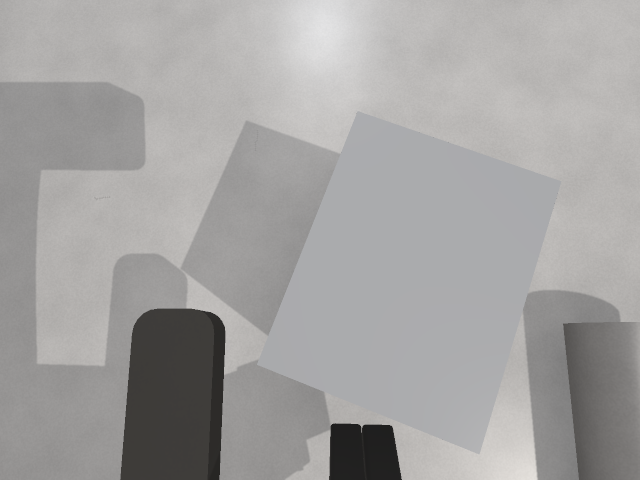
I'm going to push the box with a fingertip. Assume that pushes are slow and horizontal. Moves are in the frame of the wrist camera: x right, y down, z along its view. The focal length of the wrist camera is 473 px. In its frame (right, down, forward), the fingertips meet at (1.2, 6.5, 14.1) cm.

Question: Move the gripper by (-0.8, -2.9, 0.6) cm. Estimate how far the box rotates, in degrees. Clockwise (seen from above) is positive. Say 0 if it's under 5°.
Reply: 14

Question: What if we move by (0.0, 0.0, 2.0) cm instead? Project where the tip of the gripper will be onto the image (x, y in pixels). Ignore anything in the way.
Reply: (355, 431)

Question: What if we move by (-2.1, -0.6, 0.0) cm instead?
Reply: (289, 438)
